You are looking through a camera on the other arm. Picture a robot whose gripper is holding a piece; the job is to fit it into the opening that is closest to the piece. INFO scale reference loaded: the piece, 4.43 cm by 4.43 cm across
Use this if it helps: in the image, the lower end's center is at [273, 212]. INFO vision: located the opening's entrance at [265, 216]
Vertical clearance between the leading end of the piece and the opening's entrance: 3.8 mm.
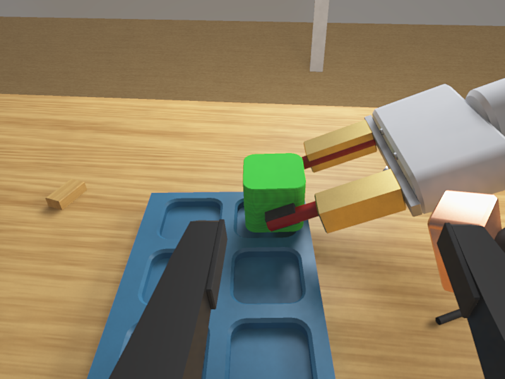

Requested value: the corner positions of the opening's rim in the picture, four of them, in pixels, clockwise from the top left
[237, 198], [291, 198], [296, 235], [235, 236]
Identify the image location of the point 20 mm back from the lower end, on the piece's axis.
[273, 192]
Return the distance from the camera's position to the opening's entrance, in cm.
31.0 cm
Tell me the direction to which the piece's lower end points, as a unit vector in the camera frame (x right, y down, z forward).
[0.03, 0.79, 0.62]
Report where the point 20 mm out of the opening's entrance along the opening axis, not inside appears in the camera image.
[265, 196]
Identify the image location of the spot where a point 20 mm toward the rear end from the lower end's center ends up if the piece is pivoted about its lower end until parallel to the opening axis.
[274, 192]
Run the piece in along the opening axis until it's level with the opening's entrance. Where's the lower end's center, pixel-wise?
[273, 216]
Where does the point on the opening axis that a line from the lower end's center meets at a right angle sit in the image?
[265, 212]
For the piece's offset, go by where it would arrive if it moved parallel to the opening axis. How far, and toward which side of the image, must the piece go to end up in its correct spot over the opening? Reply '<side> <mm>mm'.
left 6.8mm
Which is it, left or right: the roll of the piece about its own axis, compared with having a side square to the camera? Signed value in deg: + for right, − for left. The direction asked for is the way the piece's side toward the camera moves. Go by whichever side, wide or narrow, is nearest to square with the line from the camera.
2.2
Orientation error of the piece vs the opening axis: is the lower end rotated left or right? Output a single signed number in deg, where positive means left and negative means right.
-1.1
